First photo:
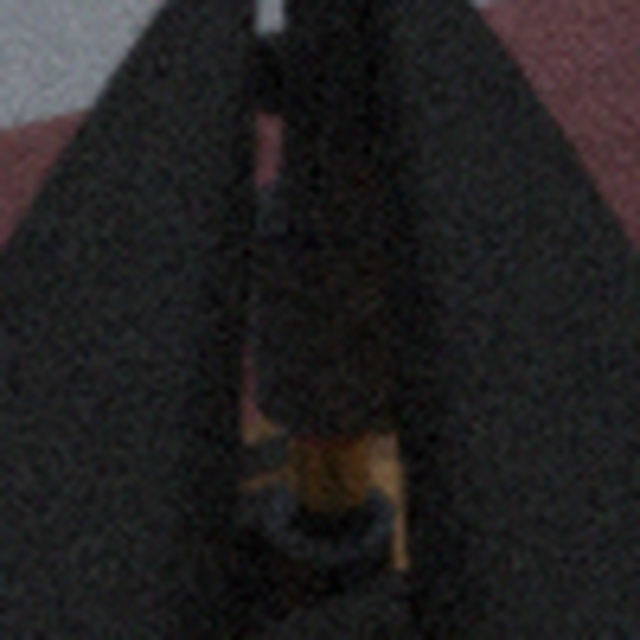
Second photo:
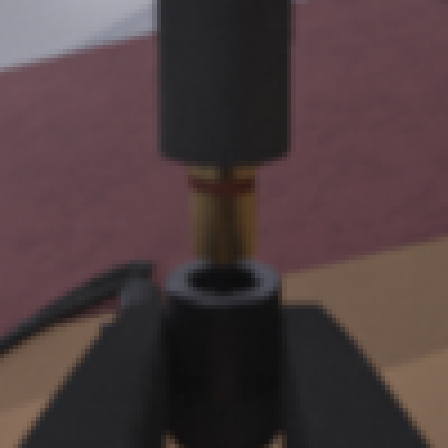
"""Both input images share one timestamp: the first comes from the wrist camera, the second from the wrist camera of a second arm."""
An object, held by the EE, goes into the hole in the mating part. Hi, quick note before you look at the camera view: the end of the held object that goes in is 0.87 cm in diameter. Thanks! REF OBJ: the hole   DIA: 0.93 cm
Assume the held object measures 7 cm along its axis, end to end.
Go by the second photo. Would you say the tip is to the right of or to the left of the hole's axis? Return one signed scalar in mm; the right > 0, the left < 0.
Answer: 0
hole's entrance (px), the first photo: (330, 513)
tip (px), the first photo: (330, 489)
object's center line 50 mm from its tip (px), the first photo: (329, 90)
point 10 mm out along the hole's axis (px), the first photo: (330, 446)
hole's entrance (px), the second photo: (224, 278)
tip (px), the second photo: (223, 252)
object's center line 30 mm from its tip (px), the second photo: (223, 21)
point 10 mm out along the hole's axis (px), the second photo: (224, 206)
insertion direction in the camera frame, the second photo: [0.00, 0.95, 0.31]
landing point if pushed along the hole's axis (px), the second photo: (223, 278)
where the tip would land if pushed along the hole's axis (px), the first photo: (330, 513)
